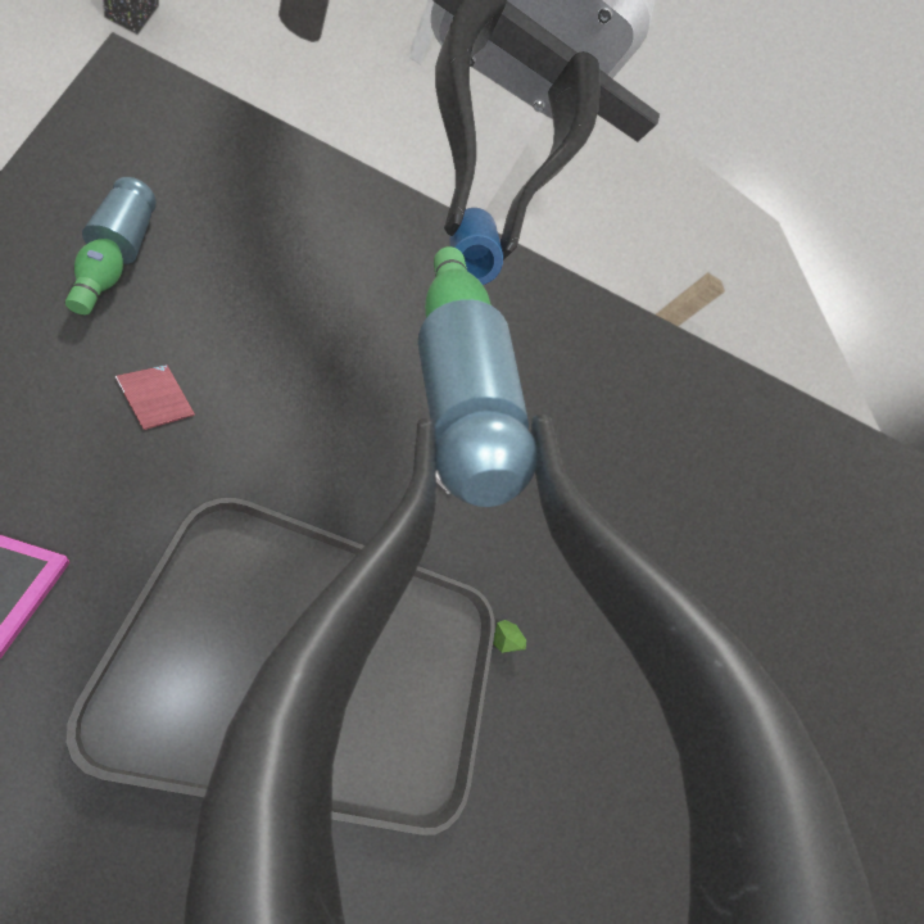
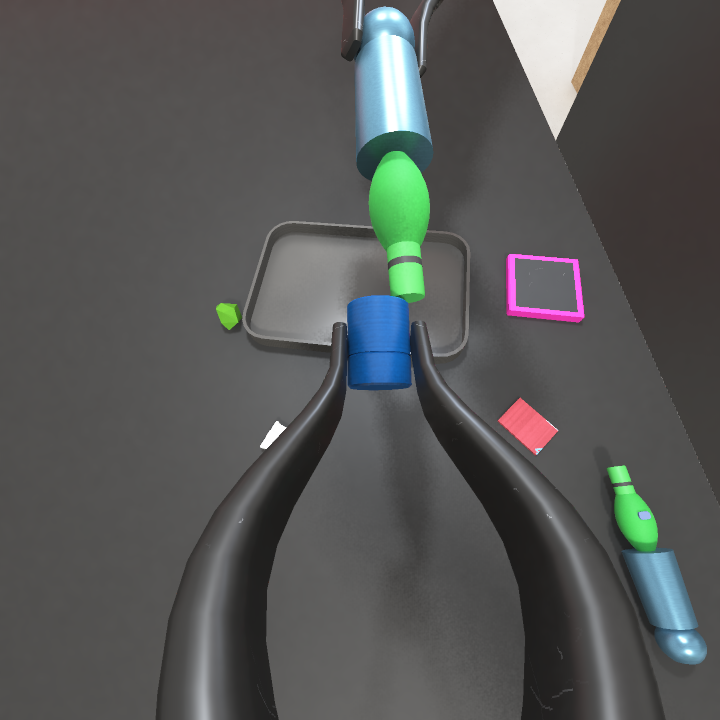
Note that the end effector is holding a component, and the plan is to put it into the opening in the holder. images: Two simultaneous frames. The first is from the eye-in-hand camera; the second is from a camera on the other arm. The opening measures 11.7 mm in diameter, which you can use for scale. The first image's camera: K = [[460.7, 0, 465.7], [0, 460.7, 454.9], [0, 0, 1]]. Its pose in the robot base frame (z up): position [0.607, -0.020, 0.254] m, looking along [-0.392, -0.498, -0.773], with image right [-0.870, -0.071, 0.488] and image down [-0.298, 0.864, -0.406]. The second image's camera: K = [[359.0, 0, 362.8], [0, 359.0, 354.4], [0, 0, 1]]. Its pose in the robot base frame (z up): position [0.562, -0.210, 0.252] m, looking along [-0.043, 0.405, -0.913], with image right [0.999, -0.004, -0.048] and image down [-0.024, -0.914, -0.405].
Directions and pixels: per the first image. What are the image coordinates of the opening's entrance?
[477, 261]
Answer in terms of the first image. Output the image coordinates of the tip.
[448, 261]
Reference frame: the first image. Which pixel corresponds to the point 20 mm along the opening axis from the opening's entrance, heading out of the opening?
[481, 291]
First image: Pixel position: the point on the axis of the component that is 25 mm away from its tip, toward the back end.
[456, 300]
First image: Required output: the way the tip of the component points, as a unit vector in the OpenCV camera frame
[-0.11, -0.74, 0.66]
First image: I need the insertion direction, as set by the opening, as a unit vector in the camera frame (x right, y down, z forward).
[-0.05, -0.74, 0.67]
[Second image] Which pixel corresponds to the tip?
[408, 298]
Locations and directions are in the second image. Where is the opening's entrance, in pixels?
[377, 305]
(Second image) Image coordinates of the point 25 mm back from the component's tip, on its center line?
[400, 221]
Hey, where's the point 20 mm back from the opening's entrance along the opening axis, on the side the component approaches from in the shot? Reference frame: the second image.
[376, 241]
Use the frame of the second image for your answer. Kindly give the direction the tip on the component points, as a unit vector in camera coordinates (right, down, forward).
[0.08, 0.99, -0.15]
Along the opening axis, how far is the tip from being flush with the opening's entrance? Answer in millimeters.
2.9 mm
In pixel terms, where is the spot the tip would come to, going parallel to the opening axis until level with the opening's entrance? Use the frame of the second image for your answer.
[408, 307]
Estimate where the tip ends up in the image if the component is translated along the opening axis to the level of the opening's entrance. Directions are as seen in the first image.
[448, 257]
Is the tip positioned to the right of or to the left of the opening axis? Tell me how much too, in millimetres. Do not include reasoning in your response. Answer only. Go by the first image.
left, 9.4 mm
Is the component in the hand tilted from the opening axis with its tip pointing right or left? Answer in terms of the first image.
left
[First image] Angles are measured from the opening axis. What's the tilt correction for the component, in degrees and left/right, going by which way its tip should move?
3.8° right
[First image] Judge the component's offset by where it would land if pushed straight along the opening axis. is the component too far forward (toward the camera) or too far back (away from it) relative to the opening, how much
too far forward, 2.4 mm
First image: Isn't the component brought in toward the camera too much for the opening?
Yes
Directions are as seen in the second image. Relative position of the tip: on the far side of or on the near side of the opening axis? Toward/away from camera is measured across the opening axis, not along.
far side
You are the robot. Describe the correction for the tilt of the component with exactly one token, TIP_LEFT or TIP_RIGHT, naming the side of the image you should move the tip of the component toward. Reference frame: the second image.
TIP_LEFT
